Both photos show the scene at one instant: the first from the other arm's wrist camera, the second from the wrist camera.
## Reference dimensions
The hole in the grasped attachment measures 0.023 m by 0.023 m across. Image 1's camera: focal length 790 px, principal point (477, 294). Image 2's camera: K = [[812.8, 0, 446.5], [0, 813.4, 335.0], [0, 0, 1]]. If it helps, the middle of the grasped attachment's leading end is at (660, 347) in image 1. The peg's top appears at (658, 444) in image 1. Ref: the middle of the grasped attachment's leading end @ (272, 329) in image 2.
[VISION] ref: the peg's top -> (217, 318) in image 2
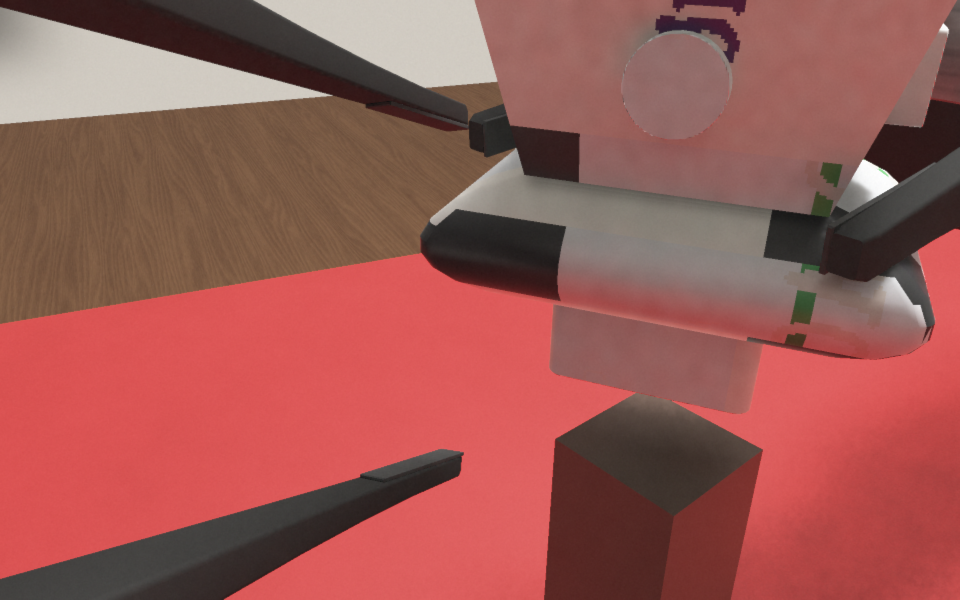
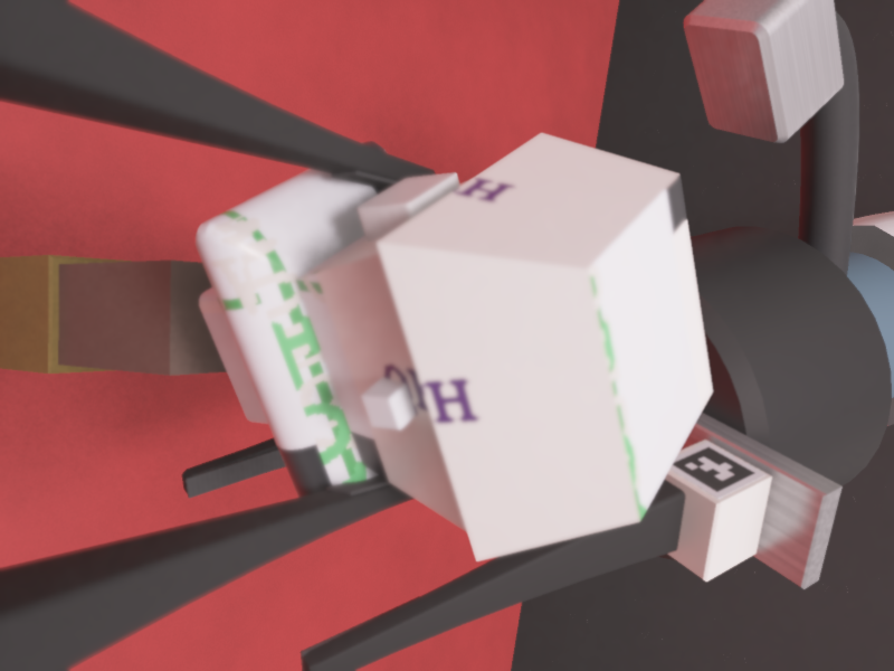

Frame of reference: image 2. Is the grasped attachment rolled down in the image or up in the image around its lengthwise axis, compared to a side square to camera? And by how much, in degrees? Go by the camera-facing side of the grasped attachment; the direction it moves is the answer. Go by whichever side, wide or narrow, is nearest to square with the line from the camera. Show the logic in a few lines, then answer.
Across its leading end, its midline runs from (248, 265) to (295, 389)
Square to the camera, that would run from (274, 260) to (270, 398)
So it's rolled about 29° down in the image
=> 29° down
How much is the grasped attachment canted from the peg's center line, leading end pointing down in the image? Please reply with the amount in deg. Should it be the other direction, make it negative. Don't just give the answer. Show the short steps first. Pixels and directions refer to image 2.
Leading end at (272, 329)
50 mm back along its center line: (504, 336)
If it were straight, that would be at (504, 338)
The difference has a component of 2.1 px up in the image
At about 6.75 px/mm, that's 2.1 / 6.75 = 0.3 mm
Its rear end leans asin(0.3 / 50) = 0° that way
=> 0
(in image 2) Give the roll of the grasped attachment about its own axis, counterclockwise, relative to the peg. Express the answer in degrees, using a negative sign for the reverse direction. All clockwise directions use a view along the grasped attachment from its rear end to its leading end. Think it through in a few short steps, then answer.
Across its leading end, its midline runs from (248, 265) to (295, 389)
Matched to the peg, that would run from (273, 259) to (271, 398)
So it's rolled about 27° counterclockwise
=> +27
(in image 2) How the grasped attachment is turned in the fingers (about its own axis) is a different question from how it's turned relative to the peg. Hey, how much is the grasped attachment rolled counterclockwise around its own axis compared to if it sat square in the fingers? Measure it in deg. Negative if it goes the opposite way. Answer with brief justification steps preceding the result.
Across its leading end, its midline runs from (248, 265) to (295, 389)
Square in the fingers, that would run from (273, 259) to (271, 398)
So it's rolled about 27° counterclockwise
=> +27
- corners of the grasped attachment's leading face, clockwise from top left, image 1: (593, 292), (762, 323), (748, 418), (544, 373)
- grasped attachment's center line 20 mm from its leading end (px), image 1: (679, 211)
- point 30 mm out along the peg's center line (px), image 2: (329, 321)
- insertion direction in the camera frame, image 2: [-0.81, -0.03, 0.58]
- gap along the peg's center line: 15.7 mm
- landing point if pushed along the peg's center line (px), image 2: (217, 327)
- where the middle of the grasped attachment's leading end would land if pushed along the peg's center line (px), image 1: (648, 438)
